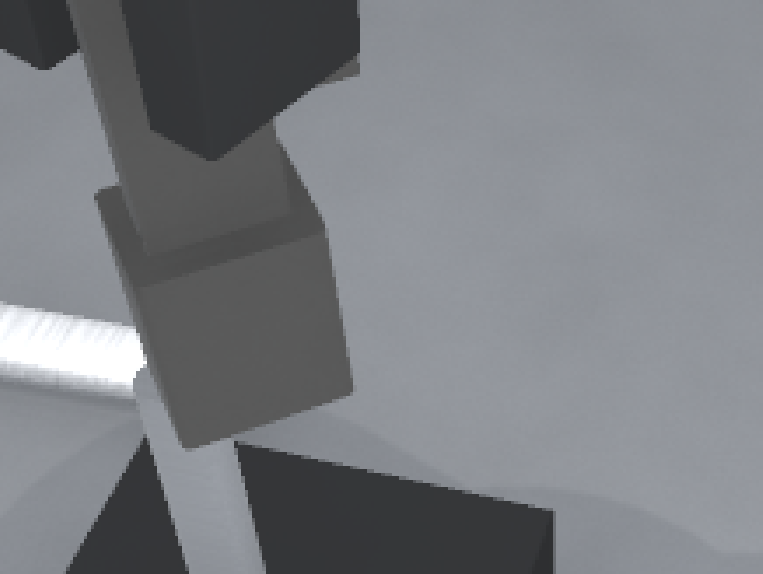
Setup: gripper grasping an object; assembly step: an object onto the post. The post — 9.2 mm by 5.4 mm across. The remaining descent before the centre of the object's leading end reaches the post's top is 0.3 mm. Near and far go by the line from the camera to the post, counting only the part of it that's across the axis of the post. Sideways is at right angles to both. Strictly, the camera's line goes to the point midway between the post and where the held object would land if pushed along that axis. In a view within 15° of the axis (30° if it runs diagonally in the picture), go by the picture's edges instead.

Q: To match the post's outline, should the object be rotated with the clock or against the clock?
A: with

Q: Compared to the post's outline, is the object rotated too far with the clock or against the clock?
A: against

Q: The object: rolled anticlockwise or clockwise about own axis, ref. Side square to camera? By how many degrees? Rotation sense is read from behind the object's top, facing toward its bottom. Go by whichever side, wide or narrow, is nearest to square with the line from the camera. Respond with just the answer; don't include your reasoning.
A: 8 degrees anticlockwise

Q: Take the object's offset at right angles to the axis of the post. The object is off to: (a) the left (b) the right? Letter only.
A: b

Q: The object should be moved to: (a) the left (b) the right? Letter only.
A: a

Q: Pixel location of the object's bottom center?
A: (250, 375)

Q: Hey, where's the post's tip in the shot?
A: (175, 383)

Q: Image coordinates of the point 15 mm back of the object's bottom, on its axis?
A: (225, 275)

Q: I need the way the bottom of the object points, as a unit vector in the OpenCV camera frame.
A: [-0.04, 0.66, 0.75]

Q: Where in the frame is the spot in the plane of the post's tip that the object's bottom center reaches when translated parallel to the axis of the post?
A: (251, 378)
